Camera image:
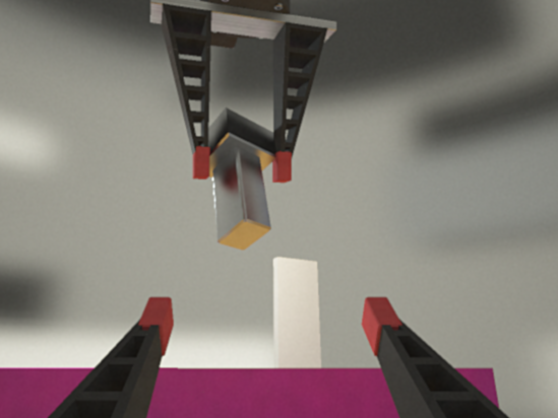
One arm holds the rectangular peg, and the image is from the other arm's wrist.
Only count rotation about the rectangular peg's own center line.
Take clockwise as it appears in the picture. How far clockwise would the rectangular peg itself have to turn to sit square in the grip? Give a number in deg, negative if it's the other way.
-25
